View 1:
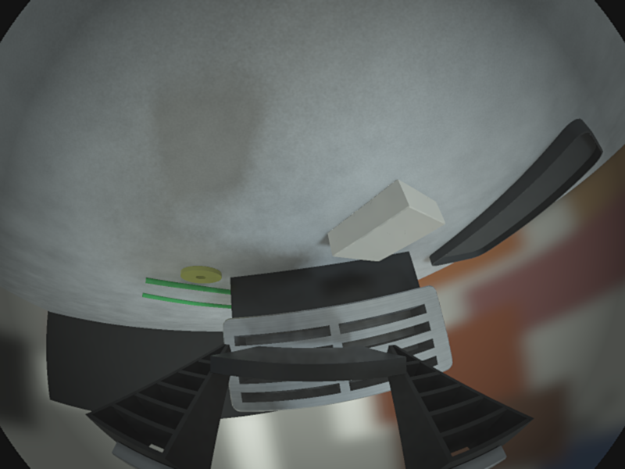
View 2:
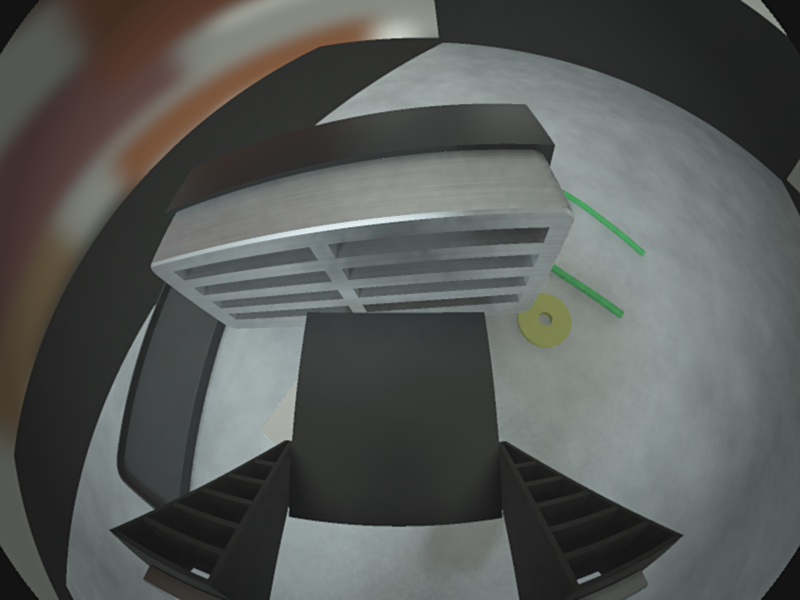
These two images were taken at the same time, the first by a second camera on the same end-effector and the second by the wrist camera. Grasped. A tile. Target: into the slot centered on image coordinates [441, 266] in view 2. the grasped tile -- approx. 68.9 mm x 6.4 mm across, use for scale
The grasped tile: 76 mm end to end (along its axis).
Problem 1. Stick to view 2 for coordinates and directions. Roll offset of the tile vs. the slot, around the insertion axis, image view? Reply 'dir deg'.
cw 8.7

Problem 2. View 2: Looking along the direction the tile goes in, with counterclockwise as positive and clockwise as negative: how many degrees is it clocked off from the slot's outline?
-8.7°

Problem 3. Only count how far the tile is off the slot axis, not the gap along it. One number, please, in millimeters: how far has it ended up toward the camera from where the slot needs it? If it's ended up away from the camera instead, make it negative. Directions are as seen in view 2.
-17.1 mm

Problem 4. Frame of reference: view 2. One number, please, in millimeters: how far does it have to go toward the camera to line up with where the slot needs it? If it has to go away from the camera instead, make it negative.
+17.1 mm

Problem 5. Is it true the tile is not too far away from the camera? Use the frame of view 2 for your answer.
No

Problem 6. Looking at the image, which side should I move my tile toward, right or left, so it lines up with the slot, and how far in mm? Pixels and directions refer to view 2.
Right, 17.4 mm

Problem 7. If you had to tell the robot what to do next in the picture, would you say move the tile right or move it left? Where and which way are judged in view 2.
I'd say move it right.

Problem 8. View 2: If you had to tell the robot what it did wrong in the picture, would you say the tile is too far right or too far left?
I'd say it's too far left.

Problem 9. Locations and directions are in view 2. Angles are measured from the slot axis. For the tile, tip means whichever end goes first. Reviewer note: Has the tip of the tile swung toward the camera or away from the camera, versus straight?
The tip has swung 2.8° away from the camera.
